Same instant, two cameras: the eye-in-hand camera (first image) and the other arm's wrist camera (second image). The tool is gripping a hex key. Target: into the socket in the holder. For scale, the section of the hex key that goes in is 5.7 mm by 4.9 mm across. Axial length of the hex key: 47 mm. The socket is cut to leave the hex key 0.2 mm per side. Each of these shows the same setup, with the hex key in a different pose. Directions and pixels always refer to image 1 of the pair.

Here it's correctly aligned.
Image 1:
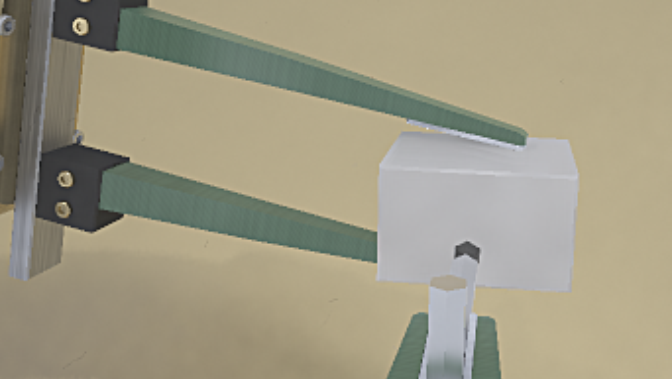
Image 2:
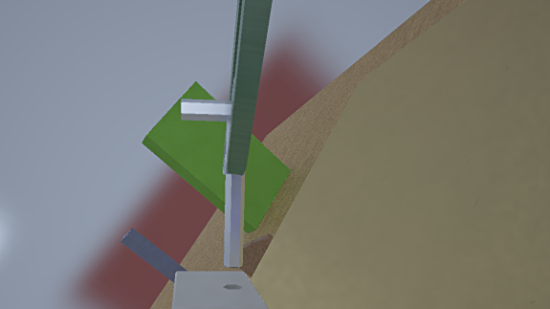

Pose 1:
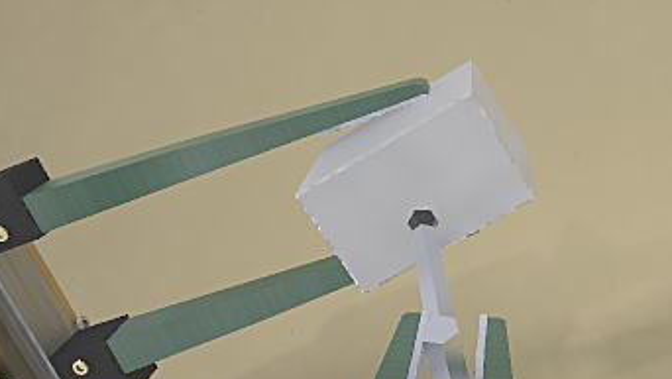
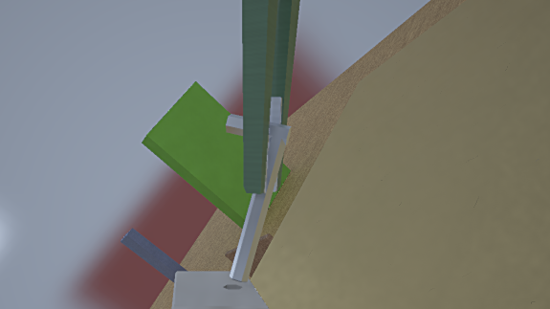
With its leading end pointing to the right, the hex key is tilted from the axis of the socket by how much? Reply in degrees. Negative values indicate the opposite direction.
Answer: -11
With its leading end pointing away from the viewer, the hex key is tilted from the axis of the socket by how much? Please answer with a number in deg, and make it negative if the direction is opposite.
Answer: -10
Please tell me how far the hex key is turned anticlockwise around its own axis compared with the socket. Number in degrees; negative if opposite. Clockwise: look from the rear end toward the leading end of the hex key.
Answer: -21
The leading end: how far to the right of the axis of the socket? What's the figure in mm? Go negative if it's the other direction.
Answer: 1
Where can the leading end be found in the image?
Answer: (423, 235)

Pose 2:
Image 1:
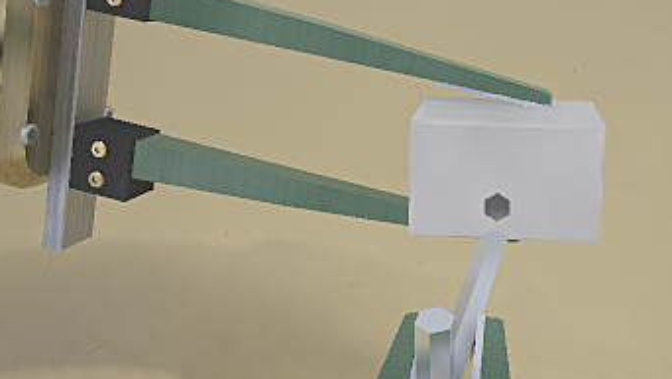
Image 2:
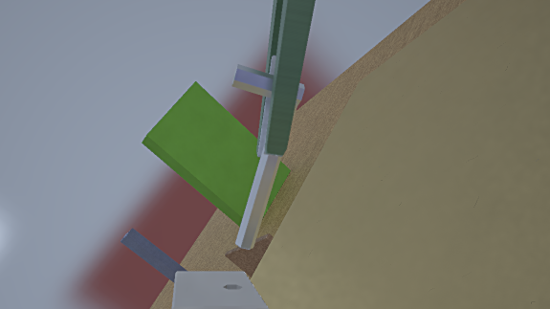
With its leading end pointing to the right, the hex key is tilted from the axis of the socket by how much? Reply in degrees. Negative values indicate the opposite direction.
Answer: 8
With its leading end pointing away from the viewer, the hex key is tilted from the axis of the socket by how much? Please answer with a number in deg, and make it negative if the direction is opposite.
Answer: -14
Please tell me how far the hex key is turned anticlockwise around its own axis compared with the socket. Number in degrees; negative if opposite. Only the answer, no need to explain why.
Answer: -1
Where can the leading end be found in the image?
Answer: (495, 241)
